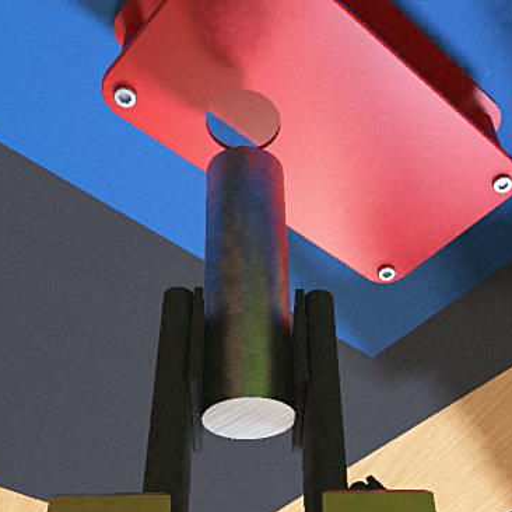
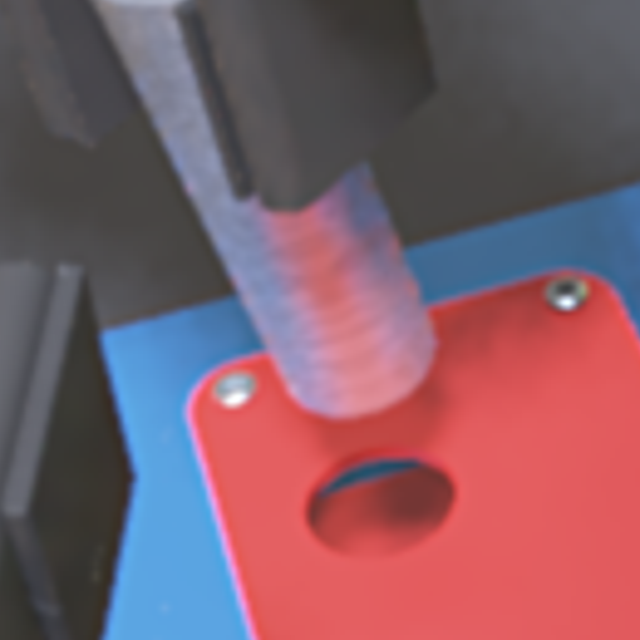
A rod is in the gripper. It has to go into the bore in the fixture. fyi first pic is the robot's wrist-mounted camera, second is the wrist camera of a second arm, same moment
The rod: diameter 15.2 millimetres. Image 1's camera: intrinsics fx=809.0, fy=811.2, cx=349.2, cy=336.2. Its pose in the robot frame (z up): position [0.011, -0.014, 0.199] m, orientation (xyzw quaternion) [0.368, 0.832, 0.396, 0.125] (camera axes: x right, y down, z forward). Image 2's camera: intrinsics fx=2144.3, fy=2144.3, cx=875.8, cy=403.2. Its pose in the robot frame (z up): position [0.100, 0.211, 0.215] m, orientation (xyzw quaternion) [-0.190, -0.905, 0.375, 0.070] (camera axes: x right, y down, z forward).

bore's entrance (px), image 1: (243, 122)
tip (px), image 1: (245, 173)
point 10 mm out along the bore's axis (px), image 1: (243, 150)
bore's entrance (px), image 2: (380, 501)
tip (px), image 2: (358, 354)
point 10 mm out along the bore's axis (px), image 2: (363, 435)
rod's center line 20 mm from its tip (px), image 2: (299, 221)
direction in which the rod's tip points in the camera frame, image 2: [0.08, 0.59, 0.80]
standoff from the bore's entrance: 20.2 mm
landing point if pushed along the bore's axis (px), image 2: (394, 491)
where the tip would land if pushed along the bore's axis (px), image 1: (245, 115)
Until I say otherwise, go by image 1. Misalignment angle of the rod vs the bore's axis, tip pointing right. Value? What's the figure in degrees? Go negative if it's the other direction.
-1
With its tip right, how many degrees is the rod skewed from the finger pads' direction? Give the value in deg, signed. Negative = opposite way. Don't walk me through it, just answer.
-1
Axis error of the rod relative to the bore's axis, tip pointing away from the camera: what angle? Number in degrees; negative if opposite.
-9
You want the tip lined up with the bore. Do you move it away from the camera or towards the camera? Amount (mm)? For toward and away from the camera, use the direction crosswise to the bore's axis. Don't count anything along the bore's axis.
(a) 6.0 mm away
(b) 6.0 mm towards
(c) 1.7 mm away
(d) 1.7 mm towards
c
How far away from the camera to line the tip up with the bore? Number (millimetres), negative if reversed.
+1.7
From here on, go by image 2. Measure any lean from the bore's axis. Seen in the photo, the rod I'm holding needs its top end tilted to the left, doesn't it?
No
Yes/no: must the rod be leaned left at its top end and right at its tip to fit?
no
